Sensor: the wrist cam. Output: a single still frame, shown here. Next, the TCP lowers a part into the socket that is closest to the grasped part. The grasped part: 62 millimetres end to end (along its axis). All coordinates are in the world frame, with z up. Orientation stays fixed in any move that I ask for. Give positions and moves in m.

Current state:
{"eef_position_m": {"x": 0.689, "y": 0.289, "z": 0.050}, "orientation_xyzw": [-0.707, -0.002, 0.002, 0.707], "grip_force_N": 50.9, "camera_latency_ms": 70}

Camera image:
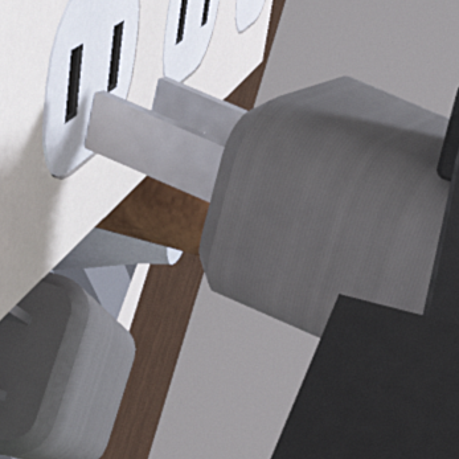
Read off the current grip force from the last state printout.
50.9 N
